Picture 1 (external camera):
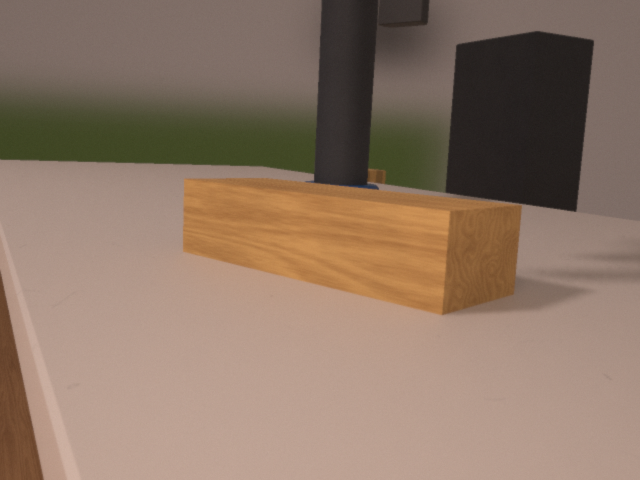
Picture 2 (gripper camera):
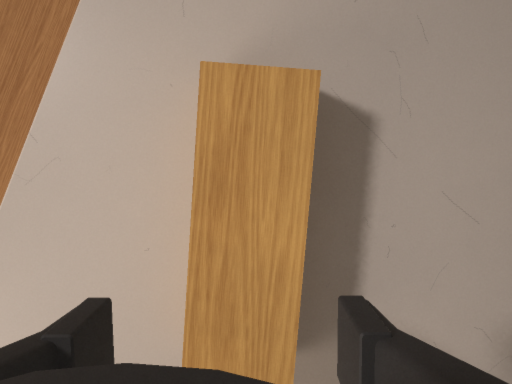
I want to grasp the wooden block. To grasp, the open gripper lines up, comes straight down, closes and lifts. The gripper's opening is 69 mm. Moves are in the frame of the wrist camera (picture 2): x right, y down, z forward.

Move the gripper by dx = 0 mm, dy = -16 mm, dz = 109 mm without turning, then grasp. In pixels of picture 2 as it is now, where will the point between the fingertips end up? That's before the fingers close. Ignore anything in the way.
(240, 241)

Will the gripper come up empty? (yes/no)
yes

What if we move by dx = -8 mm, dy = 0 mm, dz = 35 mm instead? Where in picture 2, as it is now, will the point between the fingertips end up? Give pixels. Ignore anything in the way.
(211, 304)
